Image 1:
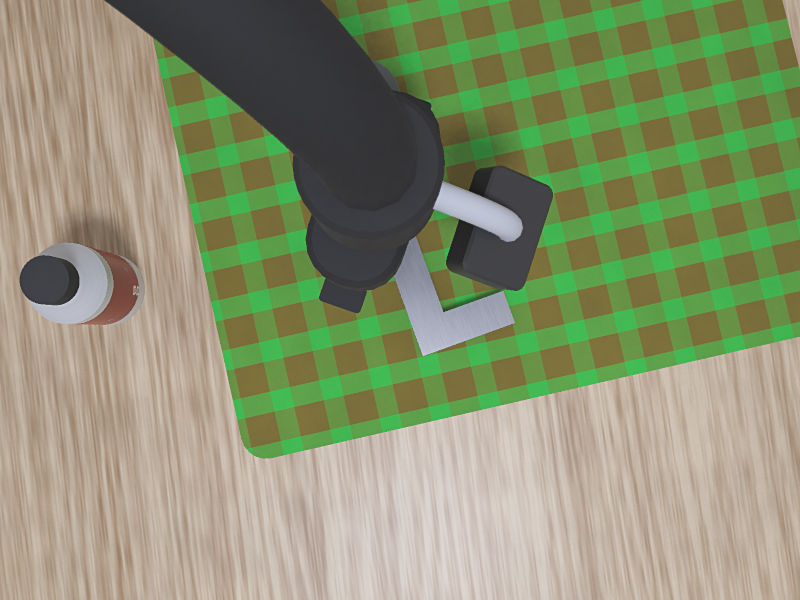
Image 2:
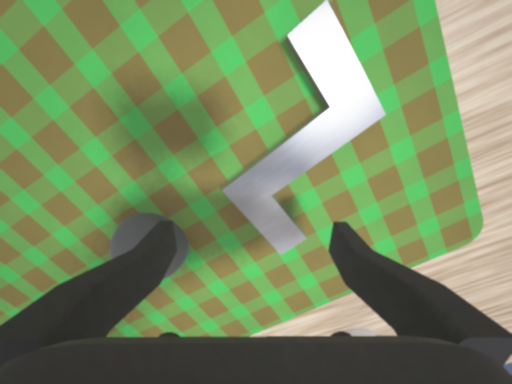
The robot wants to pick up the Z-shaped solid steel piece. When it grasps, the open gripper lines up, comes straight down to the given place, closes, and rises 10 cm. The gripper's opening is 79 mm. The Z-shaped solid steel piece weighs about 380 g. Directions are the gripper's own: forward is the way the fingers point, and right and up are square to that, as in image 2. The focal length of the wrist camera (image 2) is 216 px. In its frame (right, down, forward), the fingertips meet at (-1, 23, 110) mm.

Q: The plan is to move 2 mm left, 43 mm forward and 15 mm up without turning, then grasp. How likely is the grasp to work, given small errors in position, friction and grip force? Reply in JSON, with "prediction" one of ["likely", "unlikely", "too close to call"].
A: {"prediction": "too close to call"}

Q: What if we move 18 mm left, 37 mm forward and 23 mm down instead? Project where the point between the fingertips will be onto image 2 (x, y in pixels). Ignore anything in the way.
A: (226, 234)

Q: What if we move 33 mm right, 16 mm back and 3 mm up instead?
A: (329, 251)

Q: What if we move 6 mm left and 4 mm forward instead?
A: (242, 232)

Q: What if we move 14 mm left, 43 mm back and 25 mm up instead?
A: (206, 249)

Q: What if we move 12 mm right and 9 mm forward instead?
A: (275, 227)

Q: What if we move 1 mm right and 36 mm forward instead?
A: (254, 206)
